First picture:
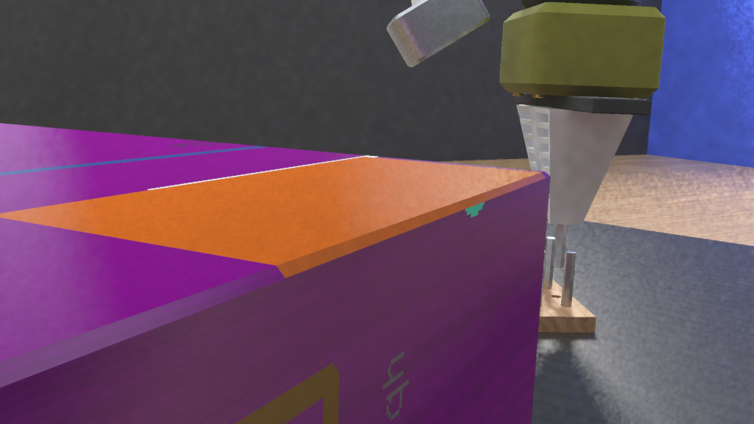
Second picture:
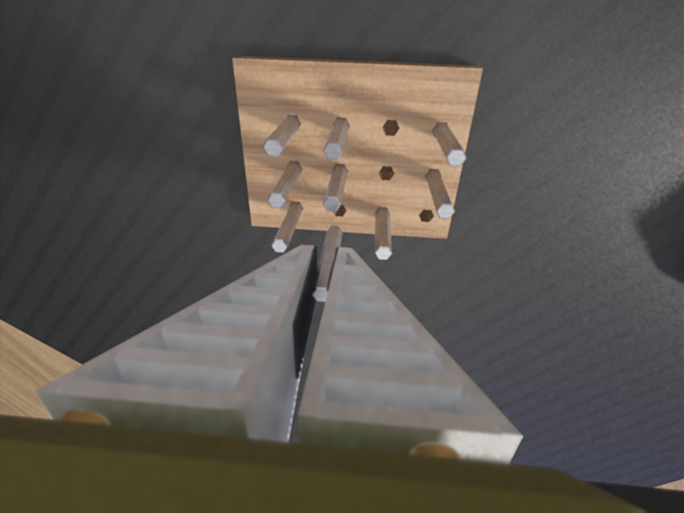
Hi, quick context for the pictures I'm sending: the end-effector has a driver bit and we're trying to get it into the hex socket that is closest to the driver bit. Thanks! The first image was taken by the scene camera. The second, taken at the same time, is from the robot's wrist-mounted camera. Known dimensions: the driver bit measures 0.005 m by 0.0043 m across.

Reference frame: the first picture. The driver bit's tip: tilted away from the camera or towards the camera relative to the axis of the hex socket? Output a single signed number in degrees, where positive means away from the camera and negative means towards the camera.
0
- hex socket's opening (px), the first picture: [556, 296]
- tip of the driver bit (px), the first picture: [558, 267]
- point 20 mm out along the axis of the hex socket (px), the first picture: [559, 256]
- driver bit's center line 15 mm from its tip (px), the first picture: [561, 236]
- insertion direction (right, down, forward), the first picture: [-0.04, 0.98, 0.17]
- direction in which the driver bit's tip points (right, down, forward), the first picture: [-0.03, 0.98, 0.18]
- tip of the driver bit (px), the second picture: [334, 231]
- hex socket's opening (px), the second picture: [339, 210]
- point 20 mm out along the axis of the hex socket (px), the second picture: [333, 239]
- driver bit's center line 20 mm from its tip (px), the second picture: [327, 267]
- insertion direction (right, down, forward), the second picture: [0.08, -0.54, 0.84]
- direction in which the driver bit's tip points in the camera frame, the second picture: [0.08, -0.54, 0.84]
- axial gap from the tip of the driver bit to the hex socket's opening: 14.8 mm
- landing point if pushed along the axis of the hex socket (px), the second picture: [339, 210]
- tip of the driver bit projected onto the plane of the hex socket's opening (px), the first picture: [556, 296]
